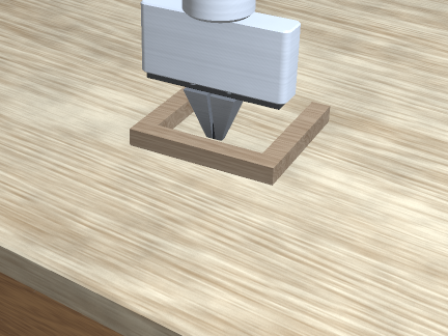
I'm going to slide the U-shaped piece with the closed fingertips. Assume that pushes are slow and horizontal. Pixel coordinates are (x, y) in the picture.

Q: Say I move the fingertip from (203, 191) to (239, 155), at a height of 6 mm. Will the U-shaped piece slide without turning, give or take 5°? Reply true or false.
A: false
